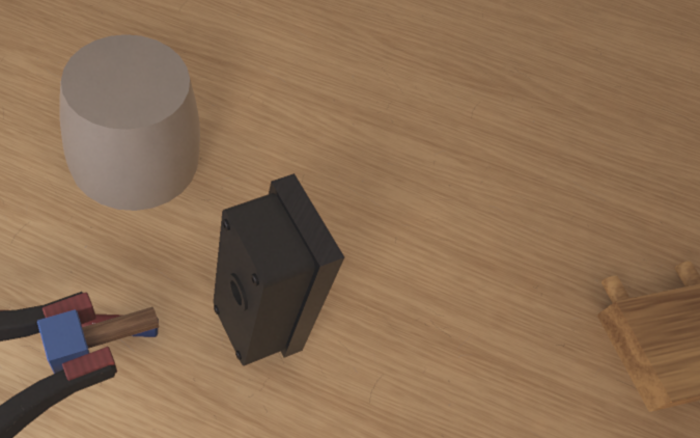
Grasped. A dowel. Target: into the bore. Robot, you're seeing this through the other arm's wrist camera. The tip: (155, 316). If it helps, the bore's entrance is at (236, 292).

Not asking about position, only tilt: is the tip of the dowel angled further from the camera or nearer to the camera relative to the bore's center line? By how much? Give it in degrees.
nearer, 1 degree
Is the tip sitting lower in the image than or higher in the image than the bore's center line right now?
higher
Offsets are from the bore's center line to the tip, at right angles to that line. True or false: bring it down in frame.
True
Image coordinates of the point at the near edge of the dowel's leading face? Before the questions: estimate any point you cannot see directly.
(156, 316)
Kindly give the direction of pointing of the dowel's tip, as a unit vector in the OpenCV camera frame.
[0.94, -0.28, 0.20]
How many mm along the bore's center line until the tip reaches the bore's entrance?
34 mm
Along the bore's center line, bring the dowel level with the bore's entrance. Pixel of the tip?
(231, 288)
